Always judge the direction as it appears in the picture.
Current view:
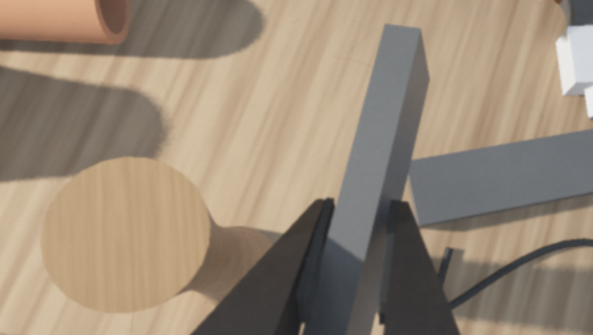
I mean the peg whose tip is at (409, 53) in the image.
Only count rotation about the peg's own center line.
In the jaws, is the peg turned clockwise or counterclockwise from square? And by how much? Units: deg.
6° counterclockwise
